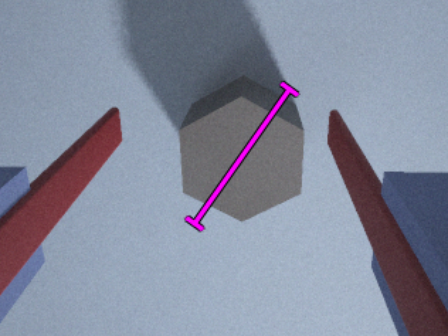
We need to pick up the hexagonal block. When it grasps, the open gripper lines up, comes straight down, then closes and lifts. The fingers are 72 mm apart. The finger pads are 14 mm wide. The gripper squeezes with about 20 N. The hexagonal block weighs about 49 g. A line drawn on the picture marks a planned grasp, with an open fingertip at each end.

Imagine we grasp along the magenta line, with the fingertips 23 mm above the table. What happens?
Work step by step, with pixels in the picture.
Open fingertips: (194, 223) and (289, 89)
Way in: clear.
The fingers overlap it by 5 mm from their tips.
Width at the pads: 46 mm
Once gripped, the pads press on it head-on.
Weight: about 49 g
Center of mass: (242, 145), 0 mm horizontally from the middle of where it's gripped
The pads can hold that.
Answer: It's held firmly, and lifts cleanly.
